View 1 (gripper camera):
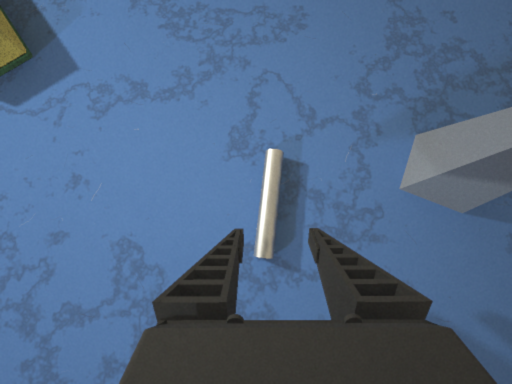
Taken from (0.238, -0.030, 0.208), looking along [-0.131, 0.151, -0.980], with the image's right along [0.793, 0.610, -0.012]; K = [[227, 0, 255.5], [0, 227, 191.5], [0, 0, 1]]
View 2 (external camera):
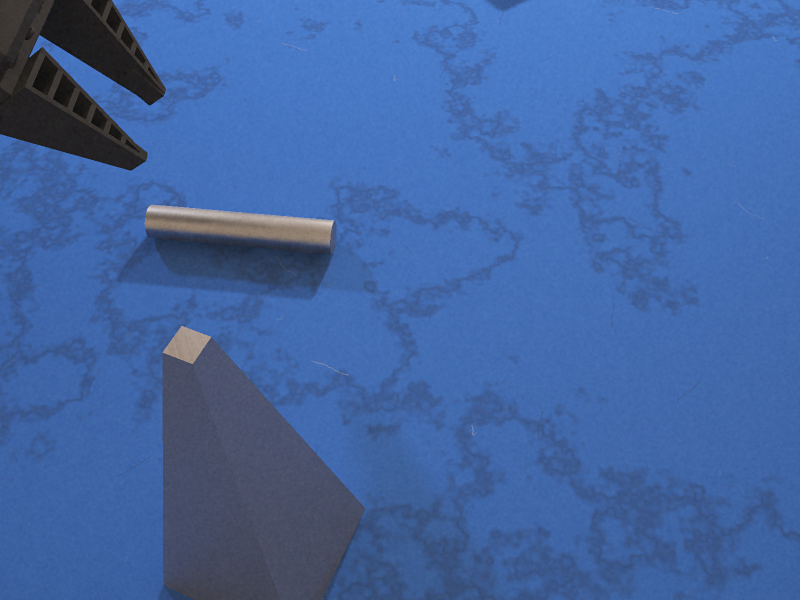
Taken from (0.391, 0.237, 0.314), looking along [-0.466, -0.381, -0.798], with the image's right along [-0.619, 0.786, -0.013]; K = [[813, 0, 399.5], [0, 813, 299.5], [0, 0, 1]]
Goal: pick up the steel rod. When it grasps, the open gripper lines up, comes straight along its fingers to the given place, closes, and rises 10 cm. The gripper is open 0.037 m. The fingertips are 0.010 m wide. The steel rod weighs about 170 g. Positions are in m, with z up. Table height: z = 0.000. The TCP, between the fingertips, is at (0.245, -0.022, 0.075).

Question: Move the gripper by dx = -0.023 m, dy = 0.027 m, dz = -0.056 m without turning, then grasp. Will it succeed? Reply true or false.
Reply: false
